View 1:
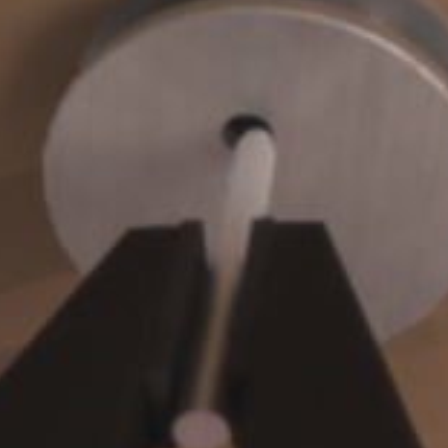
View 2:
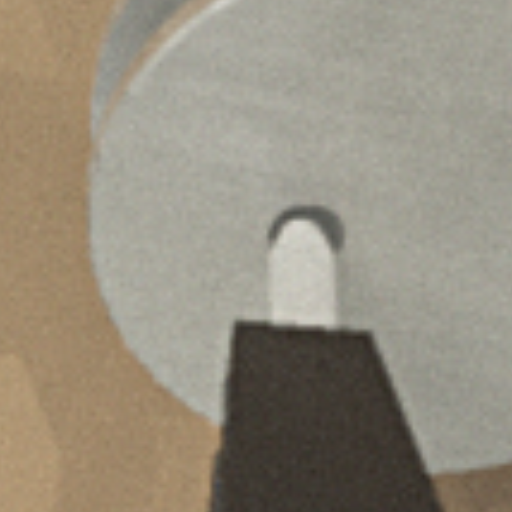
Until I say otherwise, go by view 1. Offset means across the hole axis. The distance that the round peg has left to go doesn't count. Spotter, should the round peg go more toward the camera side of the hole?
No

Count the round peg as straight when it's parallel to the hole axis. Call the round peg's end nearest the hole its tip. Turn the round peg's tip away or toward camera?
toward

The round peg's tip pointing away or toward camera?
away

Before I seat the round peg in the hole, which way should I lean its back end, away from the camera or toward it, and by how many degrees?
Away from the camera, by 2 degrees.

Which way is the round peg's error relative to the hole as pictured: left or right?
Right

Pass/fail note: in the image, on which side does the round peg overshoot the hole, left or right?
Right

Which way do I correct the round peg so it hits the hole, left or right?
left

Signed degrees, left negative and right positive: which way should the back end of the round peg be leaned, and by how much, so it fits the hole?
-3°

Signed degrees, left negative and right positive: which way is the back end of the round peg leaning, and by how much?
+3°

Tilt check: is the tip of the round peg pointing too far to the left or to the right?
left
